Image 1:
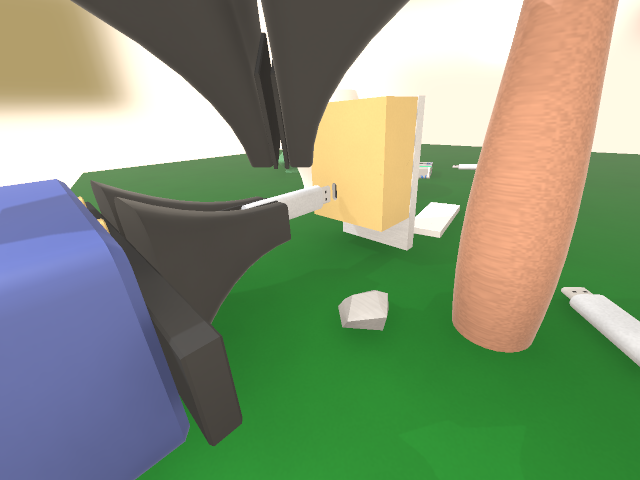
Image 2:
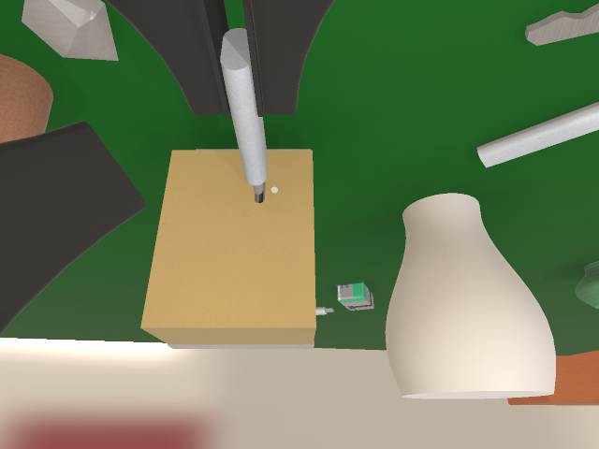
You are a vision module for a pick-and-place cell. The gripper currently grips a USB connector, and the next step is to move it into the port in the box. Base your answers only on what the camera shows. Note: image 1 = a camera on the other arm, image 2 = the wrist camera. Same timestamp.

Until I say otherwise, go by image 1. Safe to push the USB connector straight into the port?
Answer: Yes. It's lined up and straight, so push it straight in.
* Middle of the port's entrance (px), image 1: [334, 191]
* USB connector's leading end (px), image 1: [328, 193]
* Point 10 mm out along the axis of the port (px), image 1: [320, 196]
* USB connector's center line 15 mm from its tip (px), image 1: [306, 200]
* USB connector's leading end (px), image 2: [258, 182]
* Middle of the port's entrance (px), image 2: [260, 190]
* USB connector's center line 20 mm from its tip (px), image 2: [251, 138]
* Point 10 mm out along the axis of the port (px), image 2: [256, 171]
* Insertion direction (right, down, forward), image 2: [0.00, 0.46, 0.89]
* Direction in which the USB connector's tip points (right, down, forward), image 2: [0.00, 0.46, 0.89]
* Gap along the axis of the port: 4.1 mm
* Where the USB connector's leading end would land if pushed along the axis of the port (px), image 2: [260, 189]
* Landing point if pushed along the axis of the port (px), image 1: [334, 192]

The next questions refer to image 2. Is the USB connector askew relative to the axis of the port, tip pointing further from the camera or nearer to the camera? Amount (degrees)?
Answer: 0°
